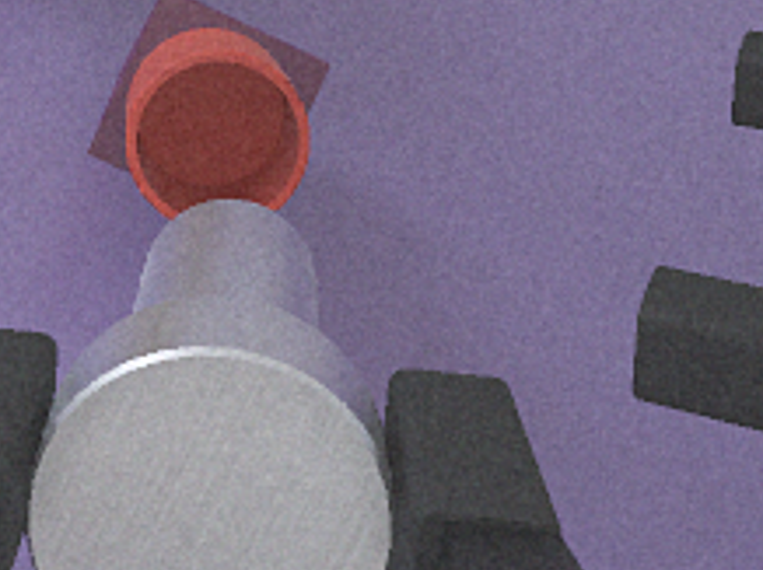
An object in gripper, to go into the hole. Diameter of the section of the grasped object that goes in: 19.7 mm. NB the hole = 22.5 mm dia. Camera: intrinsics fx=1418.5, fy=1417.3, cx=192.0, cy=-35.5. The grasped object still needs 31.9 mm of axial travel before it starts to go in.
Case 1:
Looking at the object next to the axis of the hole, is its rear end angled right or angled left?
Left
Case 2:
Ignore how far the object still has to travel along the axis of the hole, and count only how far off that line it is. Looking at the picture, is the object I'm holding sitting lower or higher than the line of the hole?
lower
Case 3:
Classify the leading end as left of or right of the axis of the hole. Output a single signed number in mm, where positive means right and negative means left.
-0.4
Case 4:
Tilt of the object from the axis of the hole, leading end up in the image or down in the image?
Up
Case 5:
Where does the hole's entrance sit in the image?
[218, 142]
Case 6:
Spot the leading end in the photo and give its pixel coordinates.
[230, 276]
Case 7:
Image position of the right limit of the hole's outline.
[299, 141]
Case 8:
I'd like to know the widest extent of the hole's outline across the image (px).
163 px
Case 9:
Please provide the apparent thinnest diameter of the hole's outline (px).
160 px
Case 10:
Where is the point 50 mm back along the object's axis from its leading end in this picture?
[210, 500]
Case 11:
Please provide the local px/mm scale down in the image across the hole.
7.2
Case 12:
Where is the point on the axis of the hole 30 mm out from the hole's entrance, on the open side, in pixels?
[233, 194]
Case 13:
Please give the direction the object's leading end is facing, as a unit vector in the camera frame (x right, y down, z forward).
[0.06, -0.15, 0.99]
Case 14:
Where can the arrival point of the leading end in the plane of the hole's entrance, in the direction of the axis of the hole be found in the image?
[215, 207]
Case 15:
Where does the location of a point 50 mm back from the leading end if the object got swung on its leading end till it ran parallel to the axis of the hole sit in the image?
[270, 459]
